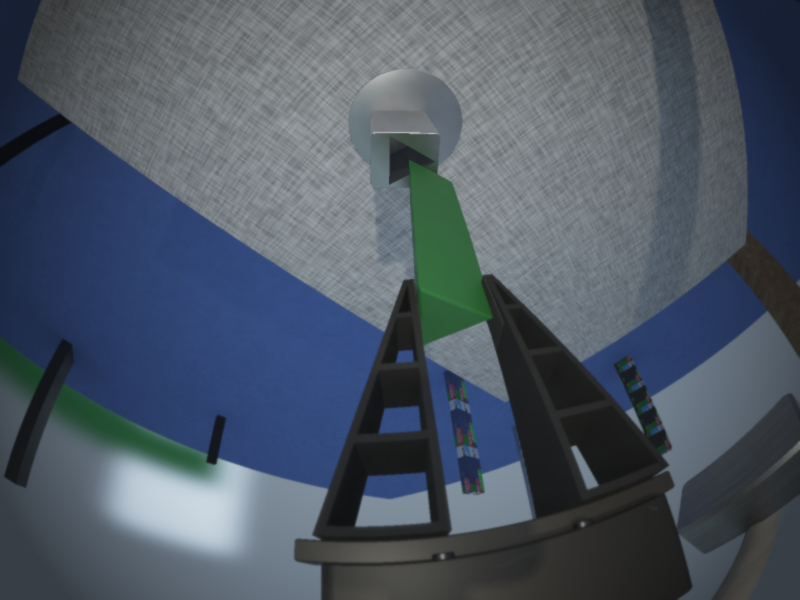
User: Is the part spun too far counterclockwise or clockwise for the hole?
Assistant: Counterclockwise
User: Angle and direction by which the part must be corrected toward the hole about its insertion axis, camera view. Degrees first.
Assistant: 3° clockwise
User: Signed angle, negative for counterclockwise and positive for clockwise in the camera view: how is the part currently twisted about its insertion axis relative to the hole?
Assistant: -3°
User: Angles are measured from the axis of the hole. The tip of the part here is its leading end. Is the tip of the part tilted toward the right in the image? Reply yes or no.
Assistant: yes
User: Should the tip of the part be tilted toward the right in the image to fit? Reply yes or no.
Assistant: no
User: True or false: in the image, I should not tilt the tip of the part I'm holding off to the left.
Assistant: False
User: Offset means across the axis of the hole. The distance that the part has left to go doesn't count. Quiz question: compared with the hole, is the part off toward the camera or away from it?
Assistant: Away from it
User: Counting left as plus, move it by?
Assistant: 8.8 mm
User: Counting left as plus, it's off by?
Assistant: -8.8 mm
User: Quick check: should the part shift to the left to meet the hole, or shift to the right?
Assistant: It should shift to the left.
